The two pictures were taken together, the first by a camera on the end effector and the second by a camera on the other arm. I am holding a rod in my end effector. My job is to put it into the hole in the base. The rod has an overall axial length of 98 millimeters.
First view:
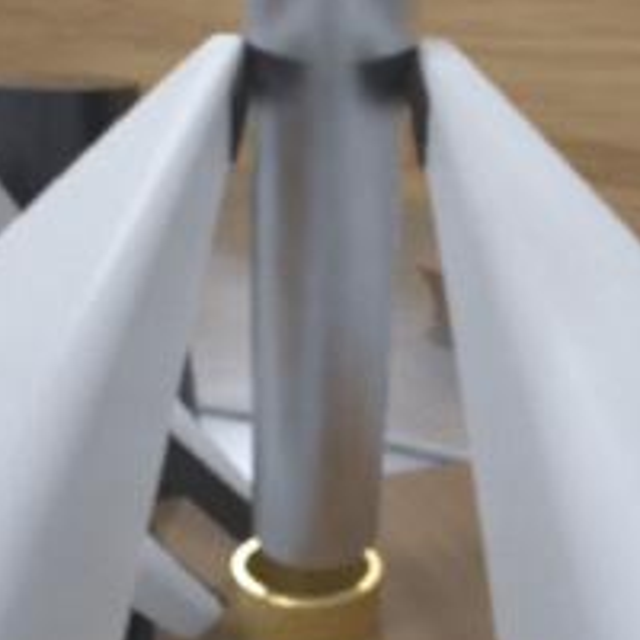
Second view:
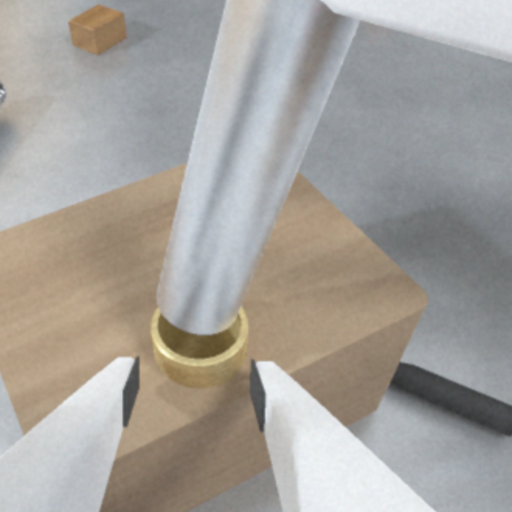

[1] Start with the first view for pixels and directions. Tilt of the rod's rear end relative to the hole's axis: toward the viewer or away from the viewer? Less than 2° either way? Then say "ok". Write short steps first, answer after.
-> If it were straight, the rod would be seen about 61° from end-on
It's seen about 47° from end-on
Its rear end leans 61 - 47 = 14° toward the viewer, so its leading end points away from the viewer
Answer: toward

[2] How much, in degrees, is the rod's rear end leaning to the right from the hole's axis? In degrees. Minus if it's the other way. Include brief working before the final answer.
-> Leading end at (315, 526)
50 mm back along its center line: (325, 231)
If it were straight, that would be at (322, 201)
The difference has a component of 3.0 px to the right
At about 7.67 px/mm, that's 3.0 / 7.67 = 0.4 mm
Its rear end leans asin(0.4 / 50) = 0° that way
Answer: 0

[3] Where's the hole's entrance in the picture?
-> (306, 564)

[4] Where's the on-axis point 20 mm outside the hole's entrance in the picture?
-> (309, 448)

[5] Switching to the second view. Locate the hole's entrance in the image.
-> (199, 323)

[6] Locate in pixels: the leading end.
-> (197, 301)

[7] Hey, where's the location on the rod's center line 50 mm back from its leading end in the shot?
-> (266, 90)

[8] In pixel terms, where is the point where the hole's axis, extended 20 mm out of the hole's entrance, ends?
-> (197, 264)

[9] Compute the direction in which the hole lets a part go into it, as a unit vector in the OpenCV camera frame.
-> [0.05, 0.61, 0.79]

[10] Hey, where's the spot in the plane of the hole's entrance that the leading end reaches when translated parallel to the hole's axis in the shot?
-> (198, 320)

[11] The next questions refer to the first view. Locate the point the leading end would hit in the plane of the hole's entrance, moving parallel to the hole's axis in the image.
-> (314, 564)

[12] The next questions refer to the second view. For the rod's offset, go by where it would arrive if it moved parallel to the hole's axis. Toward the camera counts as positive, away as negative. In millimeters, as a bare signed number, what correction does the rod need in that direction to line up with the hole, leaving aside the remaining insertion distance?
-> 1.1

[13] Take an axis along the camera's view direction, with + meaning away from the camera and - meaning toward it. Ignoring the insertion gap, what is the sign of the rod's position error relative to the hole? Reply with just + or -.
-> +
